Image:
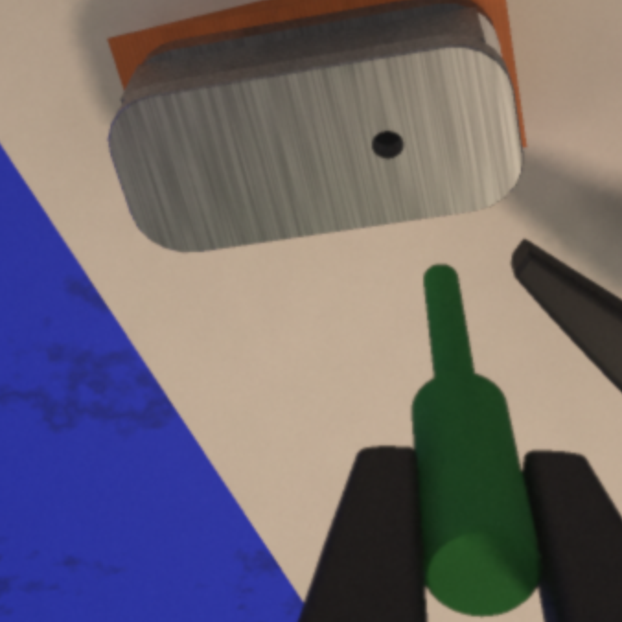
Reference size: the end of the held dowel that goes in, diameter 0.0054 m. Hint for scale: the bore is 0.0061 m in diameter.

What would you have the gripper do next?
Swing the held dowel's rear end 5° away from the camera, pivoting on its tip. Shift the held dowel 7 mm left and 2 mm towards the camera. Then slide it straight in.

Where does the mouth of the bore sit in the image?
(387,144)

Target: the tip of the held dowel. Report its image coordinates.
(440,279)

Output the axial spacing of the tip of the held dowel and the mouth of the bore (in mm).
36 mm

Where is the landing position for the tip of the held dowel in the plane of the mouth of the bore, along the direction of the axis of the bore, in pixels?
(425,152)

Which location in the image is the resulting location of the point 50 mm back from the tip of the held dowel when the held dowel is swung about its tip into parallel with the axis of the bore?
(479,605)
